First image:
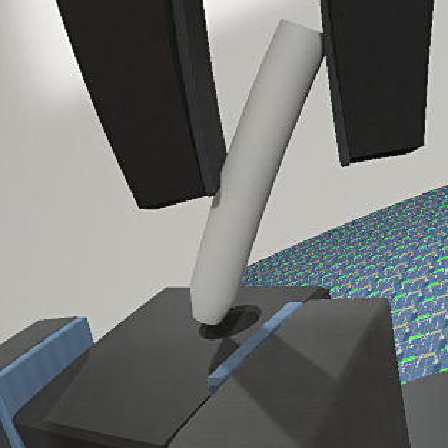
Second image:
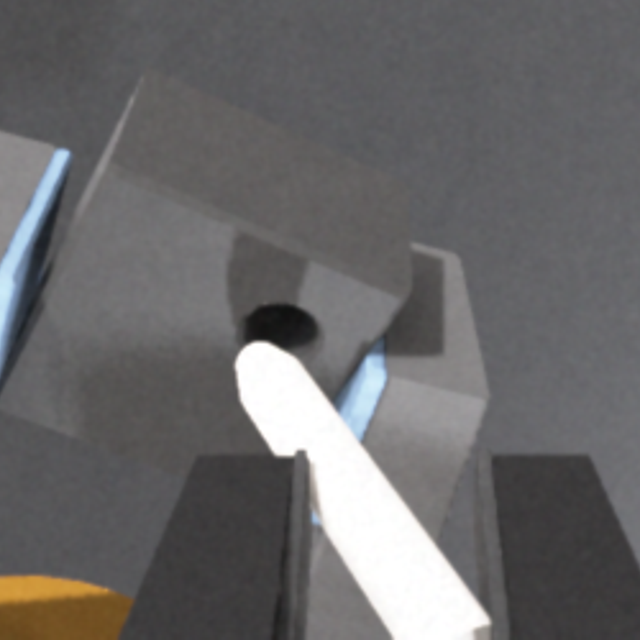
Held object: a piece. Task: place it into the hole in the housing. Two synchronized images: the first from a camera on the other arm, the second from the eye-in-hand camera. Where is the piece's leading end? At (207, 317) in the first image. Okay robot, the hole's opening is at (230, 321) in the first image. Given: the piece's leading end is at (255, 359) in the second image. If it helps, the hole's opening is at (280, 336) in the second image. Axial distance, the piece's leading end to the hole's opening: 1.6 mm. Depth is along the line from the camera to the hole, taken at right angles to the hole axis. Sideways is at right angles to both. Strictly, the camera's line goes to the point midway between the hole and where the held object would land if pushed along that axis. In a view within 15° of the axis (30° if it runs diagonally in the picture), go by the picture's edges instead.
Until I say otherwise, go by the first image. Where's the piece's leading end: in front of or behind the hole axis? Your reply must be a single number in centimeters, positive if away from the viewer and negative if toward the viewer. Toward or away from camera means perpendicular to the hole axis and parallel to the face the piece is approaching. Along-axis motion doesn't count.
0.0
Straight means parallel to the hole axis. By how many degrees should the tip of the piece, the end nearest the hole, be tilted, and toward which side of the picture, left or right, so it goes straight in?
30° to the right
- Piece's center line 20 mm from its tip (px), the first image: (263, 133)
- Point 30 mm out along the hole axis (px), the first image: (165, 40)
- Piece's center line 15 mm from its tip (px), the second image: (341, 483)
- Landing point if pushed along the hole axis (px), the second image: (257, 345)
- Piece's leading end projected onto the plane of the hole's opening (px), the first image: (211, 330)
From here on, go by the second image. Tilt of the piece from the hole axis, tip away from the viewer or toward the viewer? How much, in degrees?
Away, 7°
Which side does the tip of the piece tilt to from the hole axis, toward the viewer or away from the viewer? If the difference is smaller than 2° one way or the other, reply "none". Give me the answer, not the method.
Away
